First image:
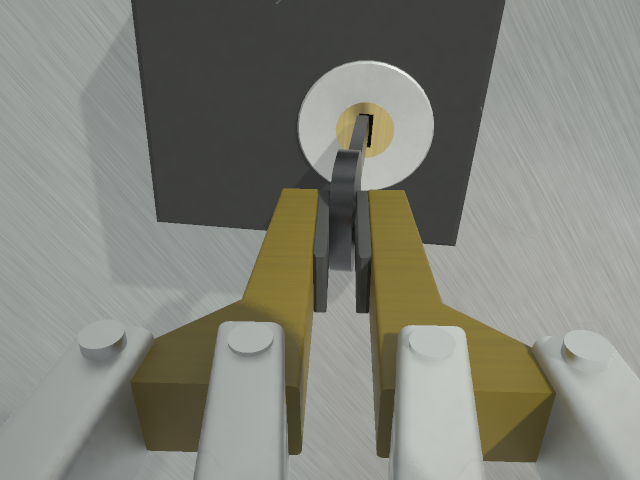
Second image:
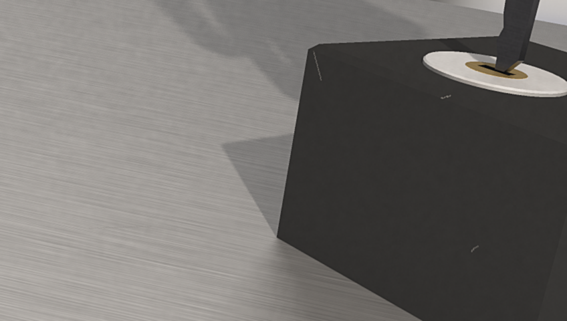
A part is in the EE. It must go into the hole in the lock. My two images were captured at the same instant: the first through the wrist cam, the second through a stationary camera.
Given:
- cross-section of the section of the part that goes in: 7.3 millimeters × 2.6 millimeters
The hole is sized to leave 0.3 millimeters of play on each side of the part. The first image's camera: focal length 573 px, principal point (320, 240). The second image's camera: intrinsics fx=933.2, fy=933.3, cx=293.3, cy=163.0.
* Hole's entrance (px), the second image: (496, 70)
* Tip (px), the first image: (363, 126)
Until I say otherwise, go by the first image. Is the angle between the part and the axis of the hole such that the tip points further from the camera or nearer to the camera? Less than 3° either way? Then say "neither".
neither
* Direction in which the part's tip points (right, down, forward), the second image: [-0.19, 0.95, 0.27]
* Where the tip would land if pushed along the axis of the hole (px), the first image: (363, 126)
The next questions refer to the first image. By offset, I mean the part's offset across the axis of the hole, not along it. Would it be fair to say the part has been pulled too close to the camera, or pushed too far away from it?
pulled
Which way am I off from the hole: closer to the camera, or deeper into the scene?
Closer to the camera.
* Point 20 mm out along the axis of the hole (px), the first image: (363, 167)
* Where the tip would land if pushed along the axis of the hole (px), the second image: (501, 71)
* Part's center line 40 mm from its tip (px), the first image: (345, 213)
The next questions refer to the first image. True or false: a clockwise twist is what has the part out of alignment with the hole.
False
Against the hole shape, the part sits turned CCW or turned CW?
CCW
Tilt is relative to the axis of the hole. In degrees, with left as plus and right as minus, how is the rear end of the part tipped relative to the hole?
+3°
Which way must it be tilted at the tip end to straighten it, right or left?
left
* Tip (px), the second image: (502, 70)
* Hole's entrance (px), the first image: (364, 130)
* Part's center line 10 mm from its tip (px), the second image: (514, 23)
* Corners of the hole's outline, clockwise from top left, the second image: (476, 65), (485, 64), (516, 75), (508, 75)
